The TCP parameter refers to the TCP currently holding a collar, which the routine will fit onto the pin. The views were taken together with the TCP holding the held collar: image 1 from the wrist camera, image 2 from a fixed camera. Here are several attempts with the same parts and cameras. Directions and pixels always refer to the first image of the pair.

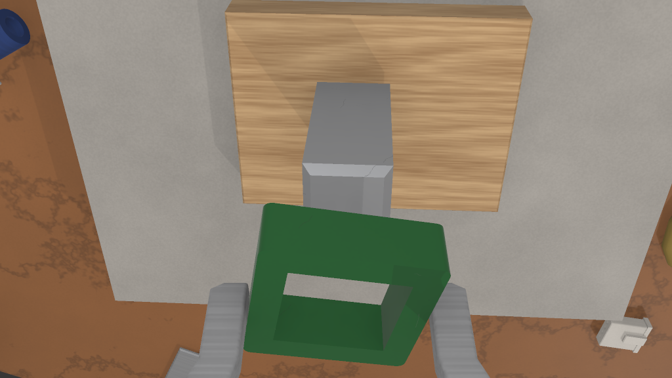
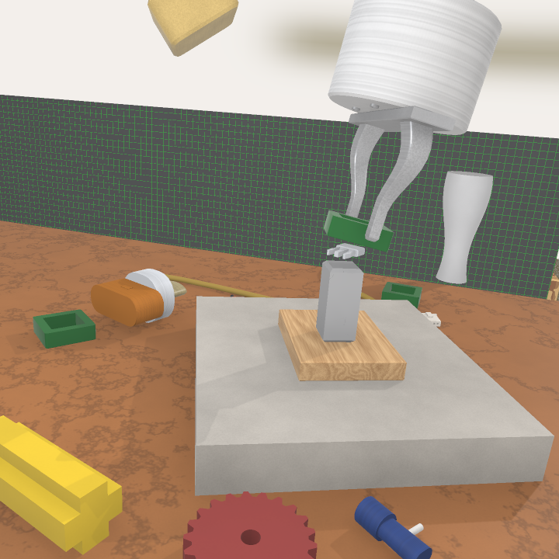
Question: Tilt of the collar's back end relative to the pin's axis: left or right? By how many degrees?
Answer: 3° right

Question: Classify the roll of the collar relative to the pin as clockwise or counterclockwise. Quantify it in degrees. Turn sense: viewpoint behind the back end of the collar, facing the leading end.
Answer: 11° clockwise

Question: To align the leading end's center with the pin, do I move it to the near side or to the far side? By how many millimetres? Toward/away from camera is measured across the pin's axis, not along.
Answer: 4.9 mm to the near side

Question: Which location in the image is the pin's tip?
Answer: (346, 206)

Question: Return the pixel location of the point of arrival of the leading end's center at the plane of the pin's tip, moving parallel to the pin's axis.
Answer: (342, 223)

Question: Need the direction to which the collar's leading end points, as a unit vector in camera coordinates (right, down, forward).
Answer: [0.00, -0.72, 0.69]

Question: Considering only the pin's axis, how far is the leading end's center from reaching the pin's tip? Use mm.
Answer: 16.1 mm

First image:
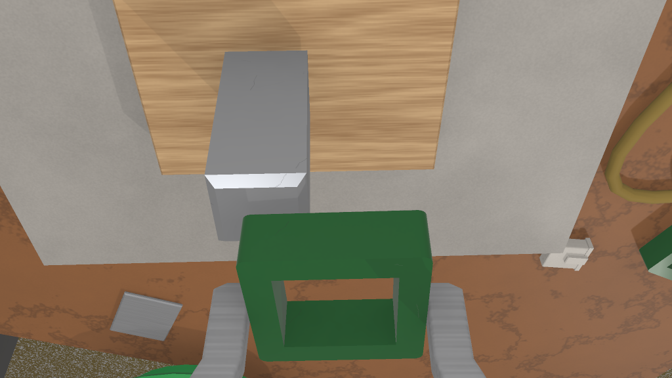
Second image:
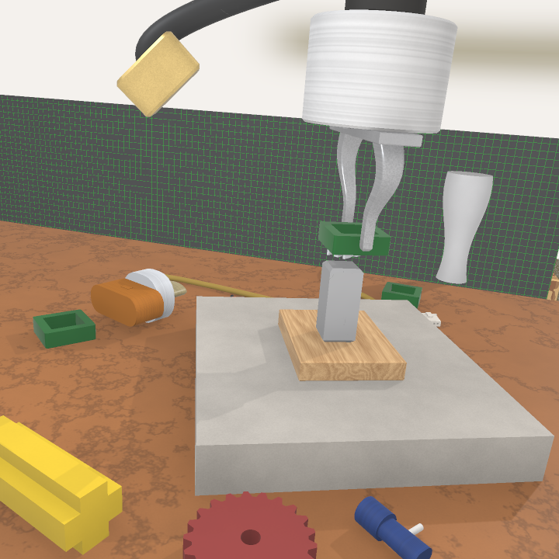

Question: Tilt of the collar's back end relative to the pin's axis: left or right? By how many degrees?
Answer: 2° left

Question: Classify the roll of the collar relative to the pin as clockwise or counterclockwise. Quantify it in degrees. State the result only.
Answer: 2° counterclockwise

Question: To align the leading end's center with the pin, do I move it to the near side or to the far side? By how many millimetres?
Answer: 8.7 mm to the near side

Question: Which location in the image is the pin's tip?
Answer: (259, 215)

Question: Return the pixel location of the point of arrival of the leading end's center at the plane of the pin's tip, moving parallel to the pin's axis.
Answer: (336, 242)

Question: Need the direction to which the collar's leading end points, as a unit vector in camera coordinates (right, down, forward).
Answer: [0.00, -0.72, 0.69]

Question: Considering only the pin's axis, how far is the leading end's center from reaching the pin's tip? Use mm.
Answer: 7.2 mm

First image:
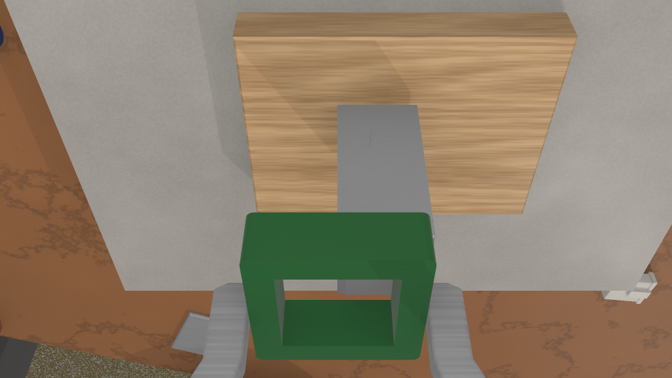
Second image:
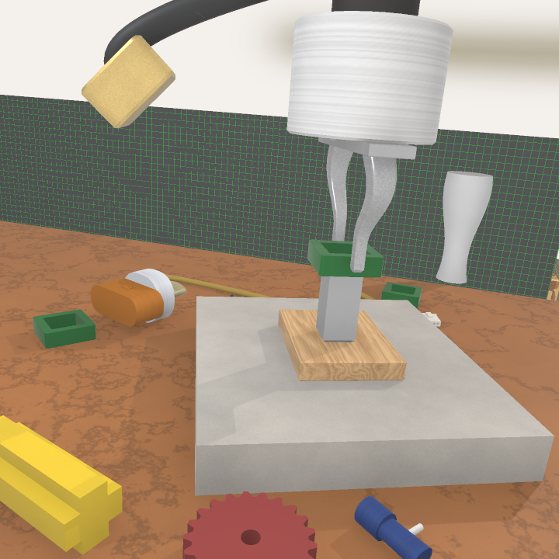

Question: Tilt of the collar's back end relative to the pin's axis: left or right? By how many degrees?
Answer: 0°

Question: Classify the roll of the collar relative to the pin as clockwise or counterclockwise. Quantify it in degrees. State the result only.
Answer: 0°

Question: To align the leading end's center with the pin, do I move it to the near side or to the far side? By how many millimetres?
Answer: 3.5 mm to the far side

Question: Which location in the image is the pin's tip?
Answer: (384, 272)

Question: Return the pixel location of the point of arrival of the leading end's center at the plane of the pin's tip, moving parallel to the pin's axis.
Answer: (337, 264)

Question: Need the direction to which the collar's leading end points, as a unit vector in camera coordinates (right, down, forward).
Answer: [0.00, -0.72, 0.69]

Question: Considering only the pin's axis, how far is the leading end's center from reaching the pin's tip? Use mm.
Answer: 0.9 mm
